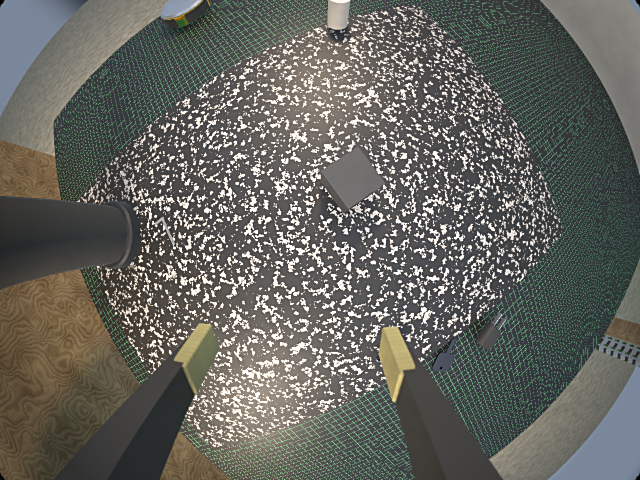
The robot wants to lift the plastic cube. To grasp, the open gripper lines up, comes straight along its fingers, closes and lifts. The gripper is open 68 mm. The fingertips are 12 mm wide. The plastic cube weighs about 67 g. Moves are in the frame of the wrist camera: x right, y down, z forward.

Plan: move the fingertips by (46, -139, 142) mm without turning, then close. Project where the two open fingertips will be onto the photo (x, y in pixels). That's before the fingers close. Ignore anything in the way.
(322, 141) and (388, 144)

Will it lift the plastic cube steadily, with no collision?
No
